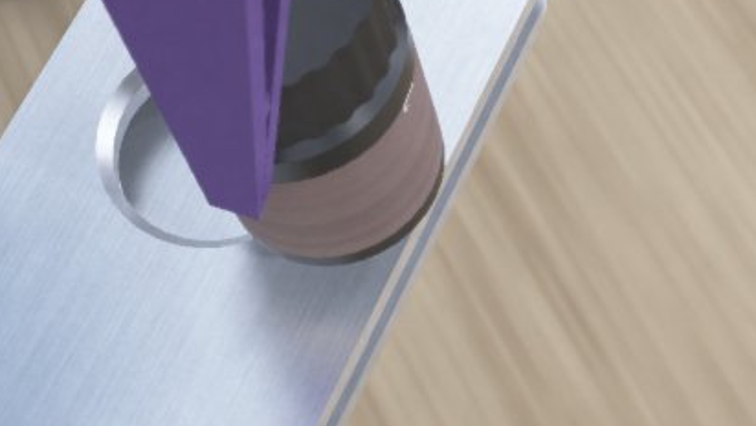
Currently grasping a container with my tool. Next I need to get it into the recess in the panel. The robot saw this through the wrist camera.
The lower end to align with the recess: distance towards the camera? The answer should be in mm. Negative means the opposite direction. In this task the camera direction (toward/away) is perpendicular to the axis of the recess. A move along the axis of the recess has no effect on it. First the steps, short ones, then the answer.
Lower end at (338,171), recess at (213,137)
Gap along the axis ≈ 8.4 mm
Pushed straight in, it lands at (343,196)
Its miss has a component of 91.7 px nearer to the camera
Scale that way ≈ 6.21 px/mm
Offset = 91.7 / 6.21 = 14.8 mm
So: -14.8

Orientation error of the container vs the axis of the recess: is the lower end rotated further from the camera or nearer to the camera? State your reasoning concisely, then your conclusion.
If it were straight, the container would be seen about 26° from end-on
It's seen about 30° from end-on
Its top leans 30 - 26 = 4° further from the camera, so its lower end points nearer to the camera
So: nearer

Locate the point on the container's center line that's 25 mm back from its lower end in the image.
(294,78)

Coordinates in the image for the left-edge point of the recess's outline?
(111,165)

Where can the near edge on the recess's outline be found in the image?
(237,230)

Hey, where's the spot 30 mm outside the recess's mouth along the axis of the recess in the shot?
(175,29)

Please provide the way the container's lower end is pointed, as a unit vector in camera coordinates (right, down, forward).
[0.24, 0.41, 0.88]

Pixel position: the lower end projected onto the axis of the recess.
(203,110)
